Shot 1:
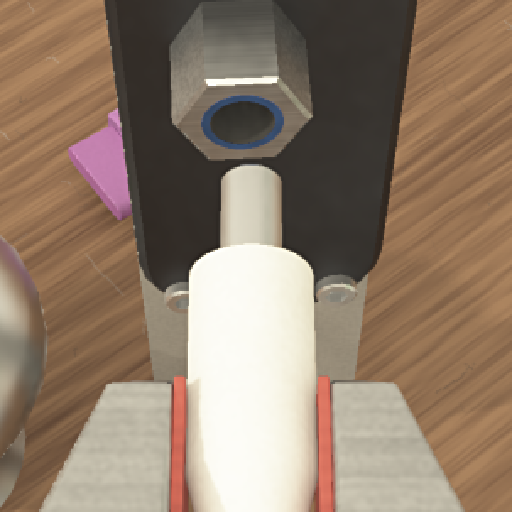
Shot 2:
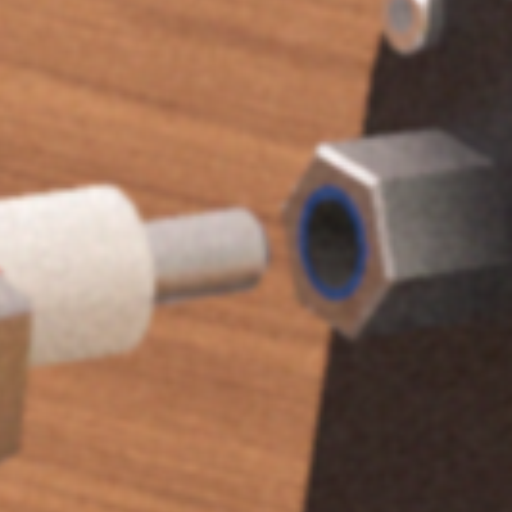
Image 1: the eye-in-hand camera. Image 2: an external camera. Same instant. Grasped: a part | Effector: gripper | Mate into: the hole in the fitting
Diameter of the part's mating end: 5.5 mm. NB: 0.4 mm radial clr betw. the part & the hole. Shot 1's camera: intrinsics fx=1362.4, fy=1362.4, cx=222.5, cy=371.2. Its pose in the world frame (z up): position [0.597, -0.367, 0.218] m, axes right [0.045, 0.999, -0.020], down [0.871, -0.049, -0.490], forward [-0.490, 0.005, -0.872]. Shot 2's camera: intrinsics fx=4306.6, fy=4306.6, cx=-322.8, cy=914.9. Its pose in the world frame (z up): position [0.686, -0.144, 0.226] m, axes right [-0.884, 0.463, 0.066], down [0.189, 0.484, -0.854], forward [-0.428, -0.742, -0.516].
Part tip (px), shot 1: [251, 176]
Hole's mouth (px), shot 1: [242, 122]
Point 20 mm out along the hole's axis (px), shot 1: [253, 300]
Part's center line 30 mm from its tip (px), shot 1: [251, 476]
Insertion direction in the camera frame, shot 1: [-0.04, -0.87, 0.49]
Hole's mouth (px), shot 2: [332, 243]
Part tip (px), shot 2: [254, 248]
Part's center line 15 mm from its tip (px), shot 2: [58, 278]
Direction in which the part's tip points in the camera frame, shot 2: [0.91, -0.19, 0.37]
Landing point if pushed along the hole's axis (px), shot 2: [337, 236]
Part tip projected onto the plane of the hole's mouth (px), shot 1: [247, 117]

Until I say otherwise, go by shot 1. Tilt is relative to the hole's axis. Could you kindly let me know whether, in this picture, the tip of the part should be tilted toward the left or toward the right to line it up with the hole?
The tip should be tilted toward the left.

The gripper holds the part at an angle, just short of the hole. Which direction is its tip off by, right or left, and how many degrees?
Right, 3.0 degrees

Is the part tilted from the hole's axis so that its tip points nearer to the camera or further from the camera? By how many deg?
Nearer, 1.5°

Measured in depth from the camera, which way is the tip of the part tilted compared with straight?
Toward the camera

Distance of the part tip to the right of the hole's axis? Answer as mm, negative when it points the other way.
0
